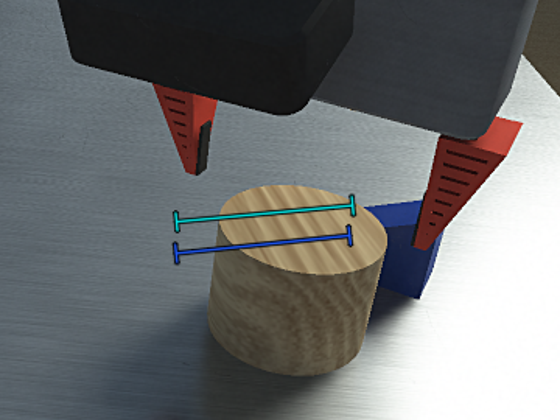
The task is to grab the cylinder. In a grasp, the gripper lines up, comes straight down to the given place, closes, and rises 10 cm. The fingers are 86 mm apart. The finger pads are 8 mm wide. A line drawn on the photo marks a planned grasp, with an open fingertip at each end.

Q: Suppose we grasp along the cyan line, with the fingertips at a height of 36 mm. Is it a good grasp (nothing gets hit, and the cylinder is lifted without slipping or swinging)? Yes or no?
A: No
